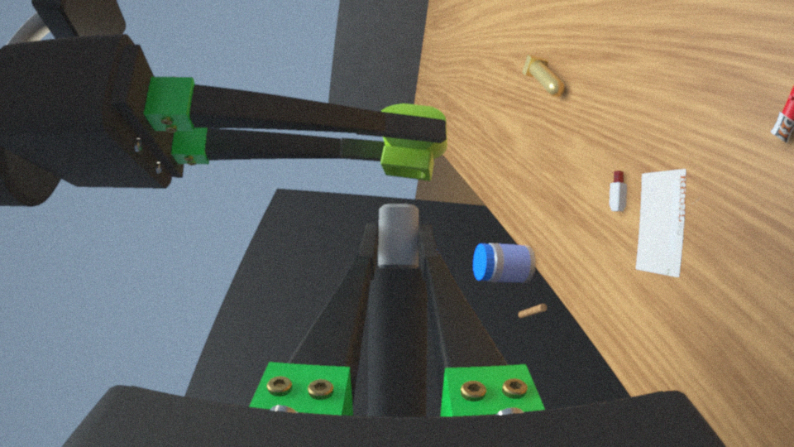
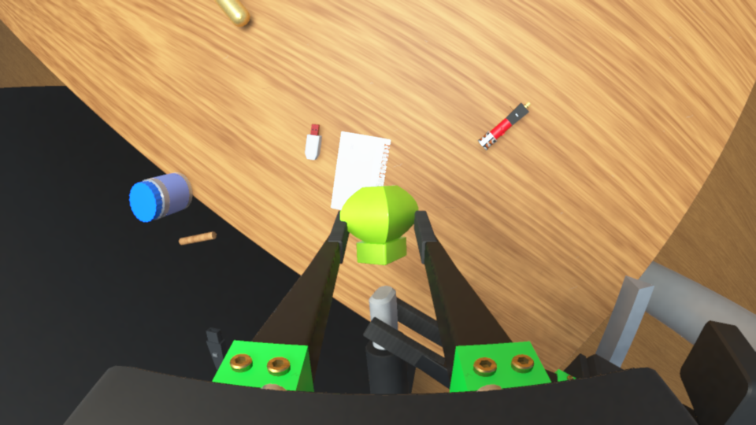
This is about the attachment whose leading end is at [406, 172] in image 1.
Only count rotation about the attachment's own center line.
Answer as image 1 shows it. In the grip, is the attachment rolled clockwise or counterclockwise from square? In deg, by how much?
Counterclockwise, 28 degrees
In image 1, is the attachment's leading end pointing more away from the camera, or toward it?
Toward
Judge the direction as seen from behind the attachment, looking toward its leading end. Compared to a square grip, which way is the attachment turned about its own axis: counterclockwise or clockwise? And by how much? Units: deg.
Clockwise, 28 degrees
